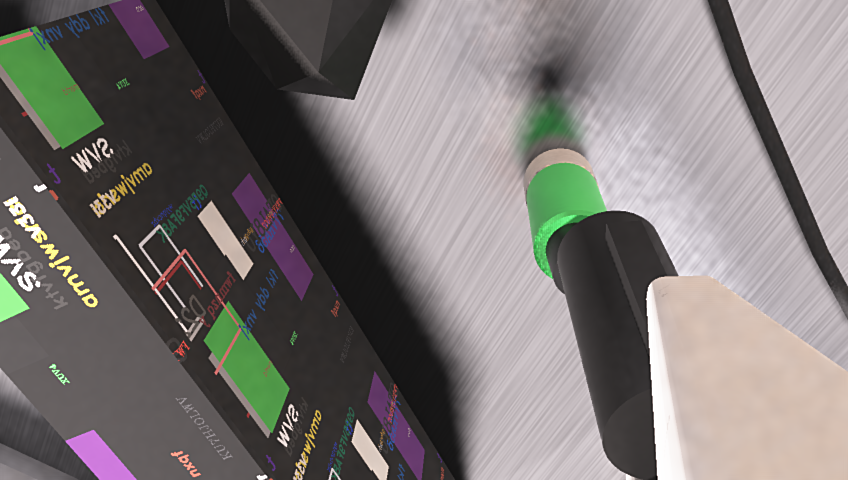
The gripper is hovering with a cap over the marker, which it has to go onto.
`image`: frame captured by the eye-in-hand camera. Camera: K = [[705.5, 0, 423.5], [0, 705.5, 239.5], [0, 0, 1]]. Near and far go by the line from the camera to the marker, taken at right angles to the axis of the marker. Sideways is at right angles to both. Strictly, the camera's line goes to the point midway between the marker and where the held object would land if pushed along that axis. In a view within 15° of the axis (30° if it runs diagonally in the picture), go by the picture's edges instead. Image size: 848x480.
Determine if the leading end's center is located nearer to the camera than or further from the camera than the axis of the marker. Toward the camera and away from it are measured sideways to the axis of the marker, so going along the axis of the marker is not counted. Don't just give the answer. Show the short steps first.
Leading end at (608, 253), marker at (586, 292)
Gap along the axis ≈ 3.3 mm
Pushed straight on, it lands at (604, 242)
Its miss has a component of 43.0 px nearer to the camera
Scale that way ≈ 6.16 px/mm
Offset = 43.0 / 6.16 = 7.0 mm
Answer: nearer
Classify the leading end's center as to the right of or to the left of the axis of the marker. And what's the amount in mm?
4.3 mm right
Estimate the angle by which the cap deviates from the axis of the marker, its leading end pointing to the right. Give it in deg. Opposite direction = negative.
-1
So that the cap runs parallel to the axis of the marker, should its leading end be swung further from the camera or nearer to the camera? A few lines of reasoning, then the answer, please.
If it were straight, the cap would be seen about 29° from end-on
It's seen about 36° from end-on
Its tail end leans 36 - 29 = 7° further from the camera, so its leading end points nearer to the camera
Answer: further
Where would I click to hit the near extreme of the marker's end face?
(584, 283)
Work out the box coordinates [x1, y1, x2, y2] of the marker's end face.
[576, 283, 597, 300]
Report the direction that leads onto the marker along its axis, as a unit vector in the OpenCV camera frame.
[0.08, -0.44, 0.89]
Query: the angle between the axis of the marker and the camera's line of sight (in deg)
31
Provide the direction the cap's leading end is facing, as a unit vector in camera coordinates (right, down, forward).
[0.02, -0.54, 0.84]
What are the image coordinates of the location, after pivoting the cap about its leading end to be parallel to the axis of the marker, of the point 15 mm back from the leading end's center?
(628, 313)
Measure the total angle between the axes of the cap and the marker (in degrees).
7
